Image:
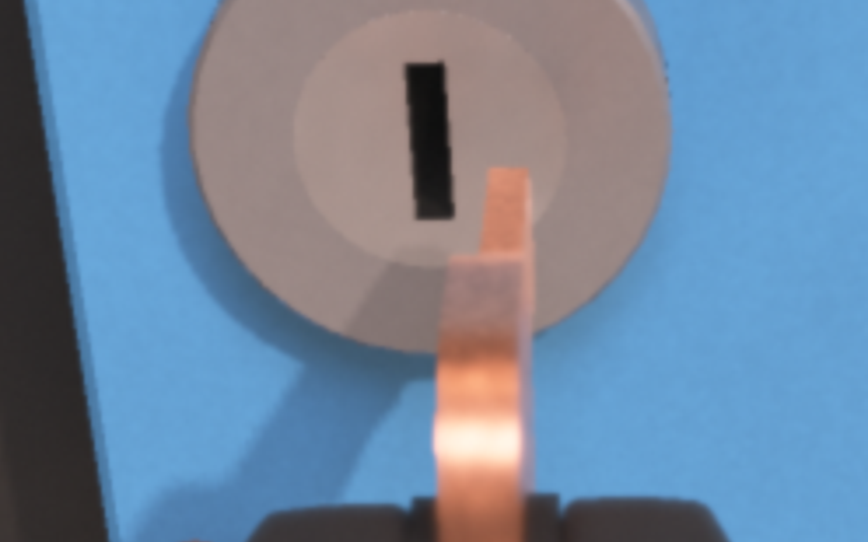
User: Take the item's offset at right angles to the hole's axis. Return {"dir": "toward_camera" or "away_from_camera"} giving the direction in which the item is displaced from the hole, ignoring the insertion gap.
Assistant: {"dir": "away_from_camera"}
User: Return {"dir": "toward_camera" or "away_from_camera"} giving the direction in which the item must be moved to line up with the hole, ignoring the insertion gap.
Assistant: {"dir": "toward_camera"}
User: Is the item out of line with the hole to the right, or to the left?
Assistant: right
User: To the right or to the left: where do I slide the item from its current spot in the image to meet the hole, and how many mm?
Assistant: To the left, 5 mm
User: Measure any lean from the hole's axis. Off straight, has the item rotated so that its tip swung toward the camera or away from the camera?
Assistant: Away from the camera
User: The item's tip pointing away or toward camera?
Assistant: away
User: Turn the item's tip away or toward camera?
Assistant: toward
